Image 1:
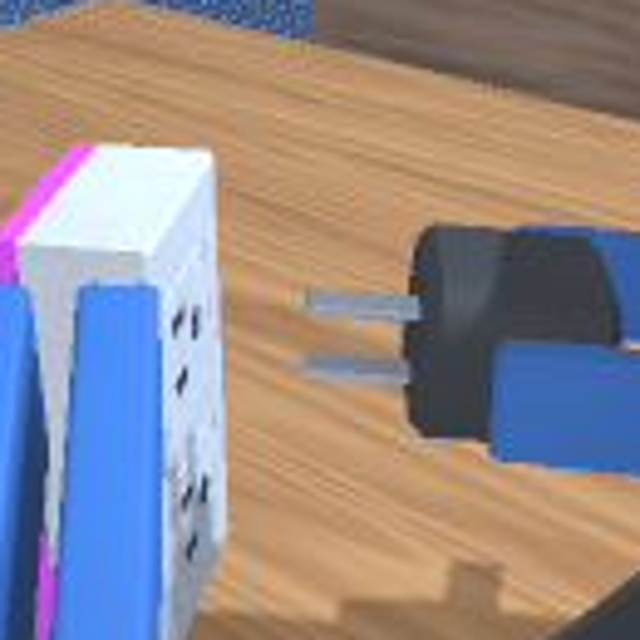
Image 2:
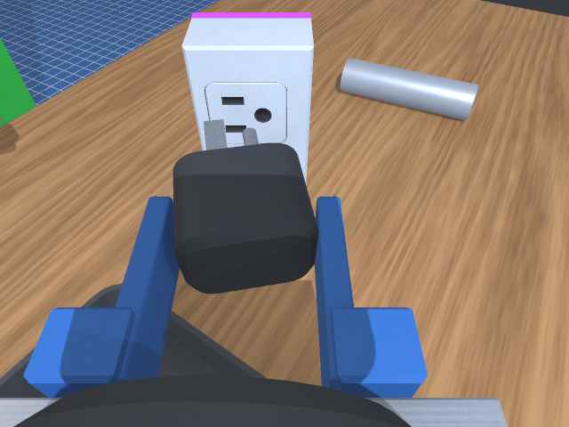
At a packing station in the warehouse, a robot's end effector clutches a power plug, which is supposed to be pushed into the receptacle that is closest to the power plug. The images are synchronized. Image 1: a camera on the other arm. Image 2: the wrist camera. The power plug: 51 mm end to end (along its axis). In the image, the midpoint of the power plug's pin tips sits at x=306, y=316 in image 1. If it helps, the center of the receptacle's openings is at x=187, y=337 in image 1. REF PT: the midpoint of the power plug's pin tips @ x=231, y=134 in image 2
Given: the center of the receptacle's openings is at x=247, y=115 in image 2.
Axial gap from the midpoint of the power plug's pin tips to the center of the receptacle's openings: 22.8 mm
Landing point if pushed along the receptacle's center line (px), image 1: x=180, y=306
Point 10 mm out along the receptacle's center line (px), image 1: x=240, y=342
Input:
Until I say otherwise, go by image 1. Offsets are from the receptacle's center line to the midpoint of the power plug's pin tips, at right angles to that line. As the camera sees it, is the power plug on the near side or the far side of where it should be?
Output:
the near side
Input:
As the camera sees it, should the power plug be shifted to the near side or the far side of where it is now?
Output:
the far side
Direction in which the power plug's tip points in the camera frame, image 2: [-0.18, -0.80, 0.58]
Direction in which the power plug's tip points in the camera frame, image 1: [-1.00, -0.09, 0.04]
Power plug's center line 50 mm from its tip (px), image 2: x=251, y=265
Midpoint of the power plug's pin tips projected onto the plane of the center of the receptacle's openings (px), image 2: x=237, y=96
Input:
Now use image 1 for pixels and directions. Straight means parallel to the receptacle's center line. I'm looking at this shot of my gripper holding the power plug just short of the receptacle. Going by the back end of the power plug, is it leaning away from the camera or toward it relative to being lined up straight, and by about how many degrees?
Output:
Away from the camera, 11.8°
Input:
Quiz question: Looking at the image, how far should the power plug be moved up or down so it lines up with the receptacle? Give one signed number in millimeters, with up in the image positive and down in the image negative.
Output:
-5.6 mm
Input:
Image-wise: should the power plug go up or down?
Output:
Down
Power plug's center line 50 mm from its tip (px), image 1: x=592, y=341
